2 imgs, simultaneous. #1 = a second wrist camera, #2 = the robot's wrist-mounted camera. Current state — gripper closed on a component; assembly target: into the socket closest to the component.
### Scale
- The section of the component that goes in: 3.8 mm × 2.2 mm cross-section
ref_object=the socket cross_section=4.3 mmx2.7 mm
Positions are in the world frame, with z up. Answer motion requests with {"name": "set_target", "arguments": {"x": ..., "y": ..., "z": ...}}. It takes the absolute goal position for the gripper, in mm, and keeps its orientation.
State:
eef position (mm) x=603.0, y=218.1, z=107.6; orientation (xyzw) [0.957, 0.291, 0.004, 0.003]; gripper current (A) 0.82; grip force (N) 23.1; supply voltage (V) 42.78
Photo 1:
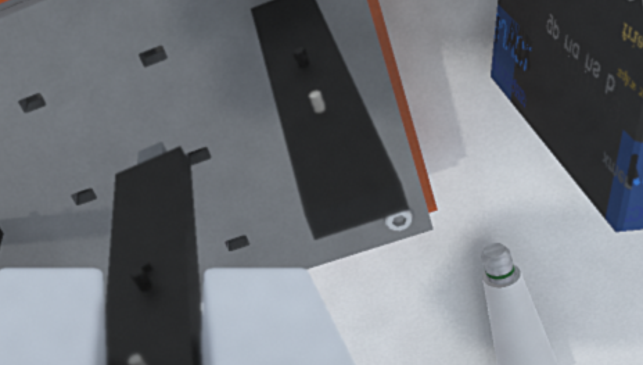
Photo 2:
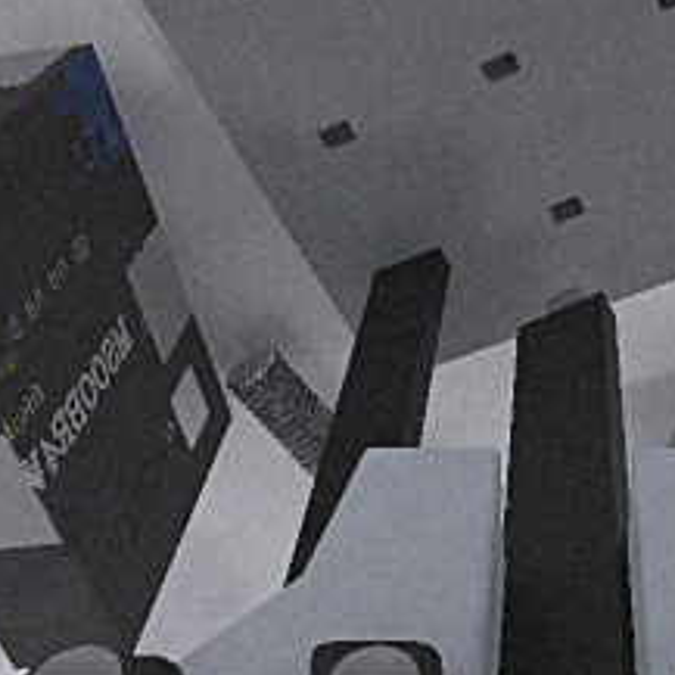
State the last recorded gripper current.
0.82 A
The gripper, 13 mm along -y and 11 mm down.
{"name": "set_target", "arguments": {"x": 603.0, "y": 205.1, "z": 96.6}}
